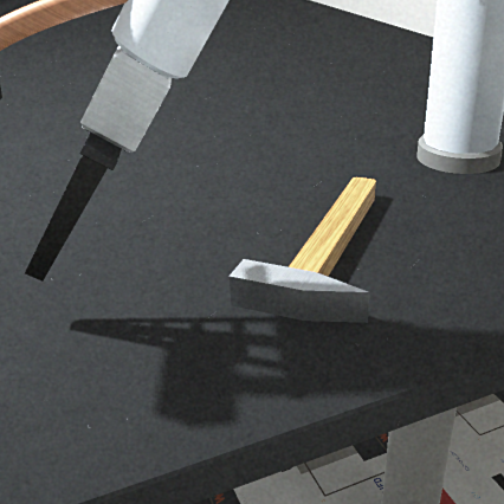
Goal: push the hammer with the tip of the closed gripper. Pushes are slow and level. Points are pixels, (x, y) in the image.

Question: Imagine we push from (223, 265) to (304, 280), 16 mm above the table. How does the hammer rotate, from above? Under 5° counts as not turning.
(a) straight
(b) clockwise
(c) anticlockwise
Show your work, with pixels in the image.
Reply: In the image, it goes mostly right.
The center of mass is at (294, 283).
The push's line passes through the center of mass.
Pushing right, through the center of mass, slides it with almost no turn.
Answer: a
